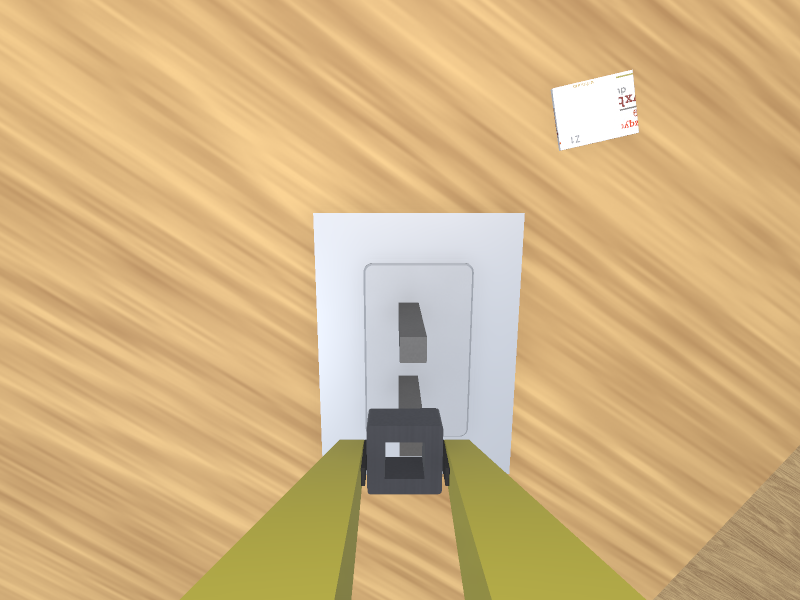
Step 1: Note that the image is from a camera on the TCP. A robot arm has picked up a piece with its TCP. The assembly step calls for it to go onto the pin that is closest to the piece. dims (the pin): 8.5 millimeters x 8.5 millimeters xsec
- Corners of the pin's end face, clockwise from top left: (399, 432), (425, 432), (425, 456), (399, 456)
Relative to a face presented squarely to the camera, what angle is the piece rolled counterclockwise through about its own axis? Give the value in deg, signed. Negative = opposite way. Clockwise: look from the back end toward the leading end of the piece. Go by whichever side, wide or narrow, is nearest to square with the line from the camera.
-2.7
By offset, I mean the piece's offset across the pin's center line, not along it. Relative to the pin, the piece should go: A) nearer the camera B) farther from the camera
B
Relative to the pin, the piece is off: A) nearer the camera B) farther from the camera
A
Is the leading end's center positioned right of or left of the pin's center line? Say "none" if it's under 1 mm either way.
Left
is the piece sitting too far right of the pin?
no
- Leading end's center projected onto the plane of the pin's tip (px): (403, 439)
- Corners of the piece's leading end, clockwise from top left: (368, 407), (439, 407), (437, 471), (369, 471)
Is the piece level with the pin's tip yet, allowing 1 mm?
Yes
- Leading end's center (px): (403, 440)
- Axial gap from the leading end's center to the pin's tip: 0 mm
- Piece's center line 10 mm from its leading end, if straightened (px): (404, 457)
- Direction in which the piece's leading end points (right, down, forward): [-0.01, -0.21, 0.98]
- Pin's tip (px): (412, 444)
